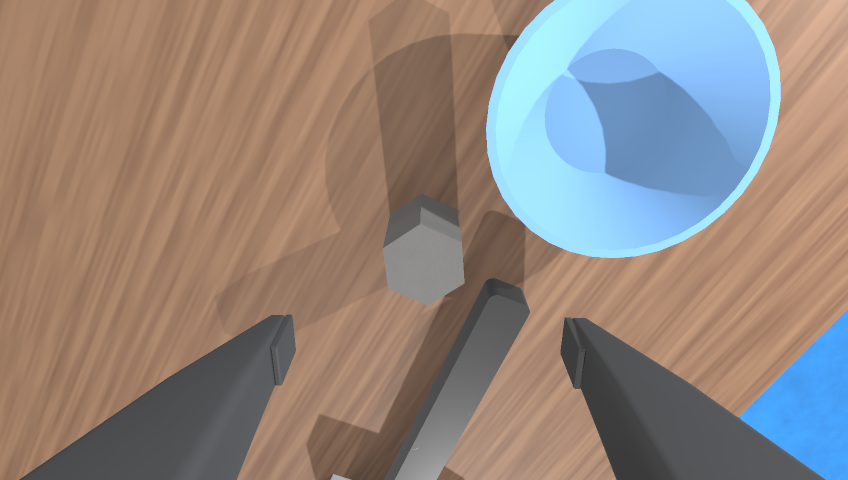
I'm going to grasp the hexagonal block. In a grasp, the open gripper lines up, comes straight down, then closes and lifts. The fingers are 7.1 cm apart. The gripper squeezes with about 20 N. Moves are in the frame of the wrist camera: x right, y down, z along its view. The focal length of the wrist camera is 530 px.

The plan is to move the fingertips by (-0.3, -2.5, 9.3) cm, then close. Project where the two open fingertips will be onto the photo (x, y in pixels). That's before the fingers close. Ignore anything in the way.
(340, 238) and (500, 239)

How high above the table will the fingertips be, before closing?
1.1 cm

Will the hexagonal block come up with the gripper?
Yes

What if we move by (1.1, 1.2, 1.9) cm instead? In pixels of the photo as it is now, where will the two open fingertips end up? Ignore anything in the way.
(345, 362) and (581, 365)

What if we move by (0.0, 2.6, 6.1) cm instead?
(333, 372) and (520, 374)

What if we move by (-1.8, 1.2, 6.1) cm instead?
(286, 336) and (472, 338)

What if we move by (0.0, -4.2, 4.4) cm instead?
(325, 189) and (528, 191)

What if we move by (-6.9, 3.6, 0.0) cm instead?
(36, 467) and (302, 470)

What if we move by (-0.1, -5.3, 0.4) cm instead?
(295, 135) and (556, 137)

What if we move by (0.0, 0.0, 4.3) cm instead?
(324, 310) and (529, 312)

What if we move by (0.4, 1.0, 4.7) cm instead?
(337, 336) and (538, 338)
